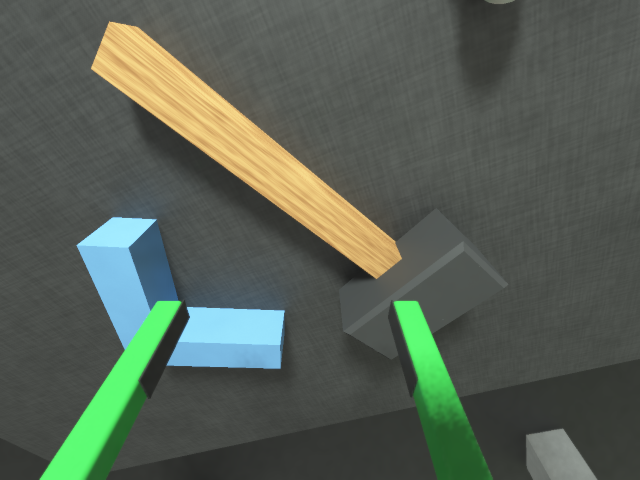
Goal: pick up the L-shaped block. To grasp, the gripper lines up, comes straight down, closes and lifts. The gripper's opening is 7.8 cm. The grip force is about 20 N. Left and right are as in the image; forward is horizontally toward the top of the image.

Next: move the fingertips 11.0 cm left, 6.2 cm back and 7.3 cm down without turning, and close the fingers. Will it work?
Yes.

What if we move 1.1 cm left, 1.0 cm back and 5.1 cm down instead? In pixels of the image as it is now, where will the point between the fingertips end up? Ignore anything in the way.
(276, 254)

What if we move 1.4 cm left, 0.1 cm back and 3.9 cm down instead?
(267, 254)

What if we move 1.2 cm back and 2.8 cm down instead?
(295, 285)

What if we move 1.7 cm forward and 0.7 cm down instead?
(287, 262)

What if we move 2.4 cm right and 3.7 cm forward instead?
(356, 223)

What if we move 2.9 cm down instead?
(294, 263)

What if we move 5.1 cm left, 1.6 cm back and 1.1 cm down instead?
(177, 318)

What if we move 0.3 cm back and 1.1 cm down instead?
(291, 294)
